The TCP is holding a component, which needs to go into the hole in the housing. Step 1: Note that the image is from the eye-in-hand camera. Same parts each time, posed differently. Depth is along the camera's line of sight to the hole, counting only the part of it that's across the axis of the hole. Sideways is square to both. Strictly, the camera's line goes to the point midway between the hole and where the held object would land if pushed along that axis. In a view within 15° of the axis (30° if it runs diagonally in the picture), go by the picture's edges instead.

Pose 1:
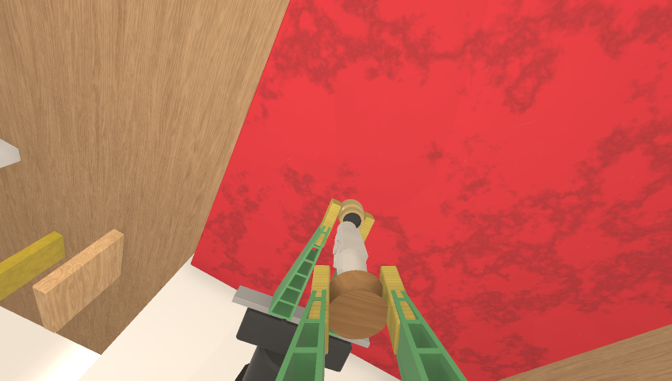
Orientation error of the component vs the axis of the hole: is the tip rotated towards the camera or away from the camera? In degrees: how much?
towards, 3.7°

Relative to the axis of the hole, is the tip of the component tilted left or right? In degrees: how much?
left, 0.8°

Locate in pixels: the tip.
(346, 229)

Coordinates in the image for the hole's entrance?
(352, 221)

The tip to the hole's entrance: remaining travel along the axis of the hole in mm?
13.9 mm

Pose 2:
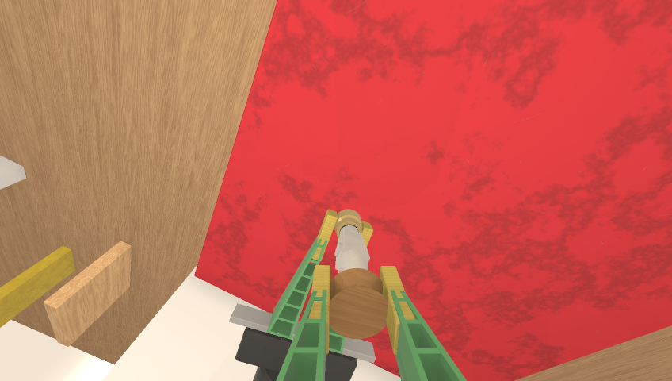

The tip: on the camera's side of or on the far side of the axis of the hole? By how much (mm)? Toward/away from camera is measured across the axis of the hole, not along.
0.0 mm

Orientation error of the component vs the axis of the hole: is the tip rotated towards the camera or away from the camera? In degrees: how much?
0.0°

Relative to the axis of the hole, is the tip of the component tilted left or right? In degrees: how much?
0.0°

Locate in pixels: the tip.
(349, 233)

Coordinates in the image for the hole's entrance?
(349, 233)

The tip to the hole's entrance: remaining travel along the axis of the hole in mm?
1.2 mm

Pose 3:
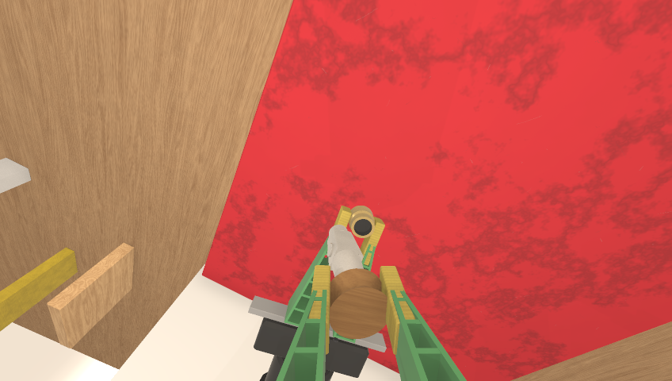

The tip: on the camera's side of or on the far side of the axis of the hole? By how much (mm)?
camera's side, 5.1 mm

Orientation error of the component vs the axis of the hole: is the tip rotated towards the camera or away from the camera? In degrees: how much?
towards, 2.3°

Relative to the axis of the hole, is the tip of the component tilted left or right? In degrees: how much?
left, 6.4°

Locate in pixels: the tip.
(338, 232)

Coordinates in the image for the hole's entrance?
(363, 227)

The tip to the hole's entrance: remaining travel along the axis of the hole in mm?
14.8 mm

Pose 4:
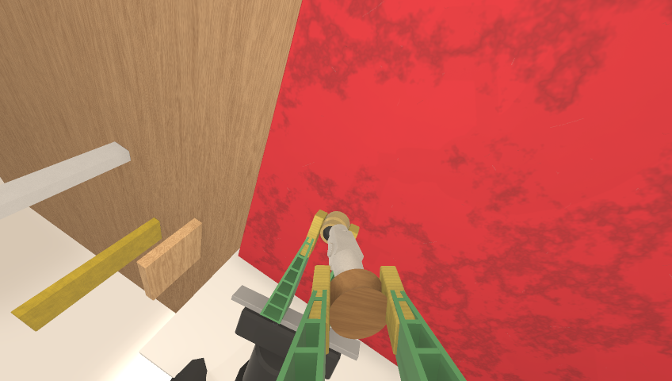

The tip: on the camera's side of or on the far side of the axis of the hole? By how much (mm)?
camera's side, 10.0 mm

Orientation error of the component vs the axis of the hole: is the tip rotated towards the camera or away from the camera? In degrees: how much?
away, 7.8°

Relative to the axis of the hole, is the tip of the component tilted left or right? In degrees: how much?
left, 17.6°

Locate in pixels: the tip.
(338, 232)

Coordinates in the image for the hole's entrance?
(331, 234)

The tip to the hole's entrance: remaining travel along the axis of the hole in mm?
9.4 mm

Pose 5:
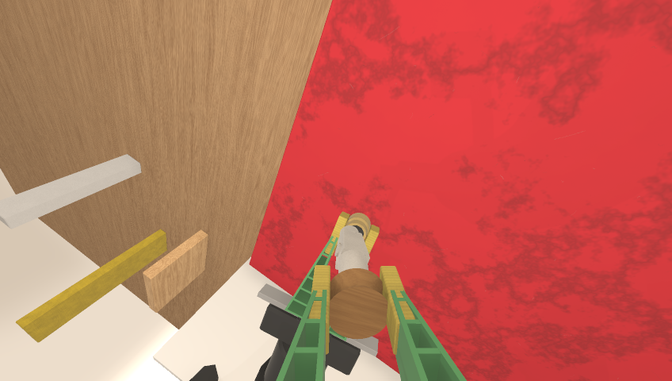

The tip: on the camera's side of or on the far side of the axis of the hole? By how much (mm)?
camera's side, 12.0 mm

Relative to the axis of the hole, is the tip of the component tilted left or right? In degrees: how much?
left, 13.5°

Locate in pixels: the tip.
(349, 233)

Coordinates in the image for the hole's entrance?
(355, 233)

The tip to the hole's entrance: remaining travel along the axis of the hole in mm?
30.0 mm

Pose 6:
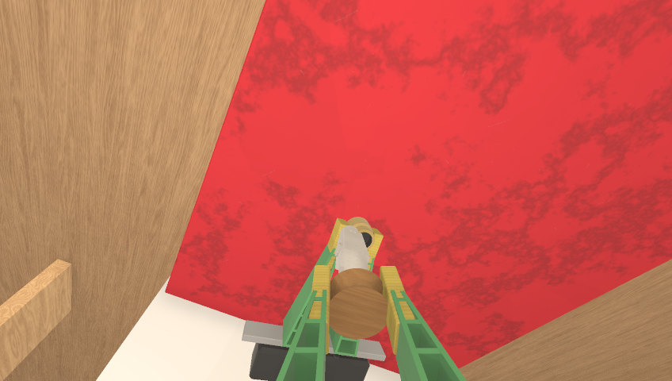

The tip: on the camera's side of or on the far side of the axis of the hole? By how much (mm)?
camera's side, 13.3 mm

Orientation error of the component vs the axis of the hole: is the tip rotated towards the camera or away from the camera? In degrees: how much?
away, 4.3°

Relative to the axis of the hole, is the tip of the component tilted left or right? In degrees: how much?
right, 7.9°

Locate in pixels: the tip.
(349, 233)

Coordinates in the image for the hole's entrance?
(363, 240)

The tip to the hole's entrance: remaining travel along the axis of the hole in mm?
3.7 mm

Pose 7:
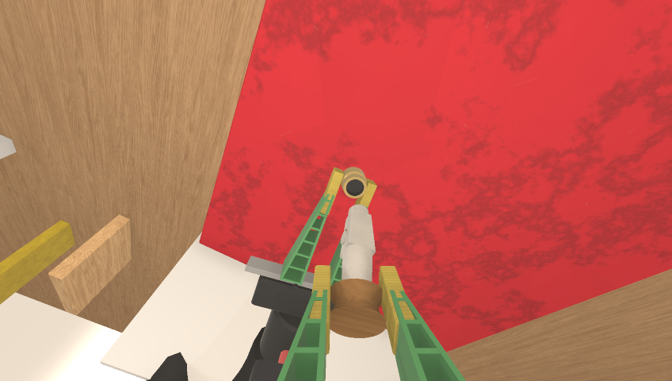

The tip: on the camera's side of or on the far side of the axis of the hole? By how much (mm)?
far side, 6.6 mm

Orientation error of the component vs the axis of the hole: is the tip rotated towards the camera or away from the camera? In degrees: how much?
towards, 11.6°

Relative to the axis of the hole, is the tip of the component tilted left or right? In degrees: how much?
right, 9.0°

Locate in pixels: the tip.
(358, 211)

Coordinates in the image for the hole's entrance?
(355, 187)

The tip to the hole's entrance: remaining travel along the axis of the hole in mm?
30.4 mm

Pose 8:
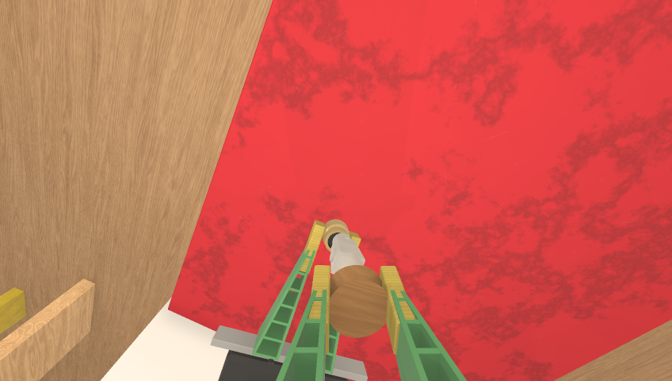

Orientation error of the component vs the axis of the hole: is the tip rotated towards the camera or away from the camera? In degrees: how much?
0.0°

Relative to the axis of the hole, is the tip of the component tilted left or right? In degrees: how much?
0.0°

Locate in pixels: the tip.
(341, 241)

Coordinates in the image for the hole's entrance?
(337, 241)

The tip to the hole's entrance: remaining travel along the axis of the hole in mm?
0.2 mm
